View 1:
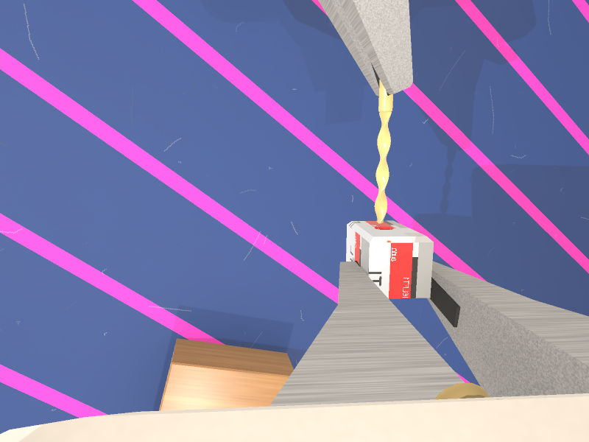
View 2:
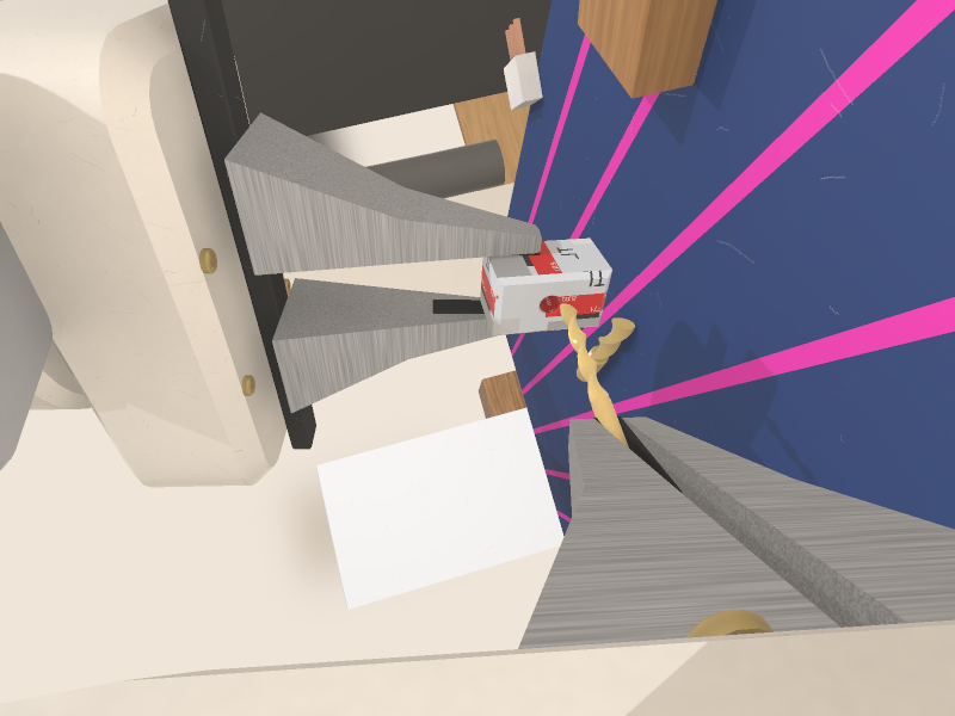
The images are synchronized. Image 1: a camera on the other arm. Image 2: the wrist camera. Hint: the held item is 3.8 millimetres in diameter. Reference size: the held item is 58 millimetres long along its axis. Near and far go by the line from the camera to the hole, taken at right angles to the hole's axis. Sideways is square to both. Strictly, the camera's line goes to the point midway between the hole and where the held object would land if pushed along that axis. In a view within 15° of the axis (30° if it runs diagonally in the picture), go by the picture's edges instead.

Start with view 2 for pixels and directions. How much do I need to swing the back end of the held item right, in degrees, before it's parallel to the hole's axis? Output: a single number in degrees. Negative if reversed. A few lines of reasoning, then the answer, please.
Leading end at [567, 307]
30 mm back along its center line: [598, 394]
If it were straight, that would be at [615, 396]
The difference has a component of 14.4 px left
At about 5.19 px/mm, that's 14.4 / 5.19 = 2.8 mm
Its back end leans asin(2.8 / 30) = 5° that way, so its leading end points right
=> 5
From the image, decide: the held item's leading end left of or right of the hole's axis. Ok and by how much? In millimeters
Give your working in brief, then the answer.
Leading end at [567, 307], hole at [550, 305]
Gap along the axis ≈ 1.2 mm
Pushed straight in, it lands at [565, 304]
Its miss has a component of 13.9 px right
Scale that way ≈ 4.25 px/mm
Offset = 13.9 / 4.25 = 3.3 mm
=> 3.3 mm right
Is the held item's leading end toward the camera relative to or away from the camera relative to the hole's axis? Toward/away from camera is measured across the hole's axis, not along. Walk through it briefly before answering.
View 2: leading end at [567, 307], hole at [550, 305]
View 1: leading end at [380, 221], hole at [383, 228]
Let g be the gap along the axis, d the offset away from view 2's camera, and s the offset to the right in view 2
s ≈ 3.3 mm
In view 2 it looks 2.2 mm out along the axis: 0.65 g + 0.76 d - 0.01 s = 2.2
In view 1 it looks 1.9 mm out along the axis: 0.98 g + 0.13 d + 0.12 s = 1.9
Solving: g = 1.3 mm, d = 1.8 mm
=> away
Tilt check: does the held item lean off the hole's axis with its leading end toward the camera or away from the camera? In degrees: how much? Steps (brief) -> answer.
If it were straight, the held item would be seen about 42° from end-on
It's seen about 37° from end-on
Its back end leans 42 - 37 = 5° toward the camera, so its leading end points away from the camera
=> 5 deg away
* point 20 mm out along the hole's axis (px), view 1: [386, 159]
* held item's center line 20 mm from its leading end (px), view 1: [383, 155]
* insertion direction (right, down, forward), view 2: [-0.20, -0.65, 0.74]
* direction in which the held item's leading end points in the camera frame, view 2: [-0.08, -0.63, 0.77]
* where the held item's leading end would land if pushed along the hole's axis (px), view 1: [380, 225]
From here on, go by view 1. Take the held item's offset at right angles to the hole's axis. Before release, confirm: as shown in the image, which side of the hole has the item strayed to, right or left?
Left
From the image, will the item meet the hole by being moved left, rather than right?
No
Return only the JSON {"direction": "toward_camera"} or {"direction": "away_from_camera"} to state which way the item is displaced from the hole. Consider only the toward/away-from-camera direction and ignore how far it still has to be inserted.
{"direction": "away_from_camera"}
